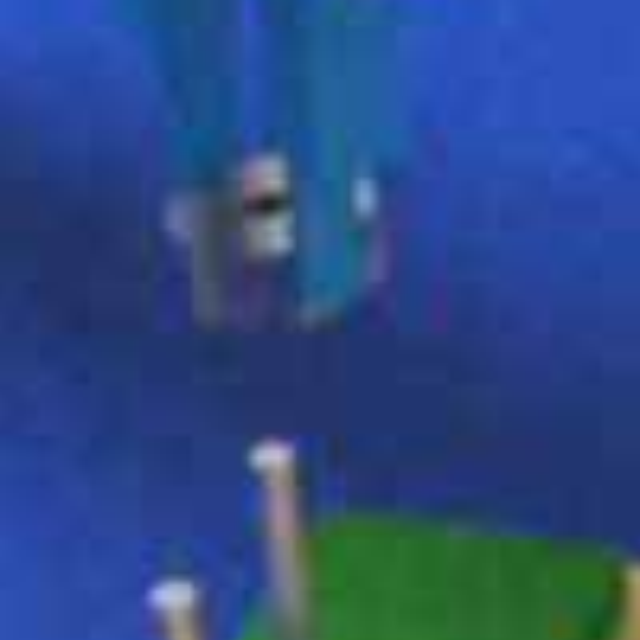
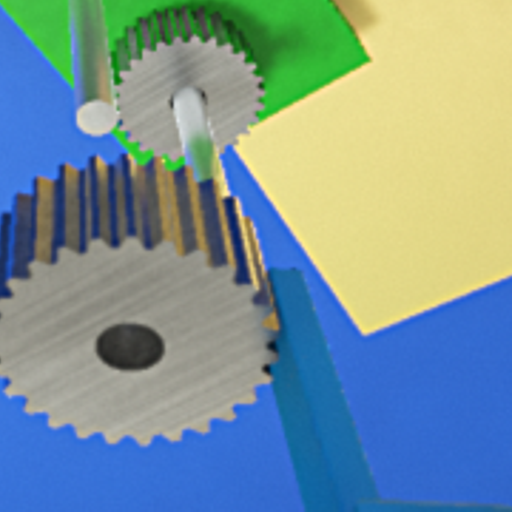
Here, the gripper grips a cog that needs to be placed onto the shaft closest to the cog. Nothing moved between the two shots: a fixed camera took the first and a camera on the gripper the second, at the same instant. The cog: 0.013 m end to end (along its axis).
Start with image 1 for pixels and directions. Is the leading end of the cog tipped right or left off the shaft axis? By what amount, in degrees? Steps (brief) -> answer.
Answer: Leading end at (280, 275)
10 mm back along its center line: (272, 220)
If it were straight, that would be at (274, 220)
The difference has a component of 2.7 px left
At about 6.5 px/mm, that's 2.7 / 6.5 = 0.4 mm
Its rear end leans asin(0.4 / 10) = 2° that way, so its leading end points right
Answer: right, 2 deg

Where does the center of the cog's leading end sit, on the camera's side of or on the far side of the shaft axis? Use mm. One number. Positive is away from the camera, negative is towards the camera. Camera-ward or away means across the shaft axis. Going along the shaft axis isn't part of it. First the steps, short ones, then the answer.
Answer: Image 1: leading end at (280, 275), shaft at (272, 455)
Image 2: leading end at (124, 257), shaft at (97, 118)
Let g be the gap along the axis, d the offset away from image 1's camera, and s the offset to the right in image 1
s ≈ 4.5 mm
In image 1 it looks 27.8 mm out along the axis: 0.84 g + 0.55 d = 27.8
In image 2 it looks 16.8 mm out along the axis: 0.62 g - 0.44 d - 0.65 s = 16.8
Solving: g = 32.5 mm, d = 0.9 mm
Answer: +0.9

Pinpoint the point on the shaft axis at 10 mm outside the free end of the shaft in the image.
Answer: (266, 403)

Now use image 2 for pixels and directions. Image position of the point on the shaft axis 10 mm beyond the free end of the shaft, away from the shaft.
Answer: (101, 161)

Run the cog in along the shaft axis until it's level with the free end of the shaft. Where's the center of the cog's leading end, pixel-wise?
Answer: (104, 94)

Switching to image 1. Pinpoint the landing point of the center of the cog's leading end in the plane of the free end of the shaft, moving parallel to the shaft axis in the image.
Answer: (299, 449)
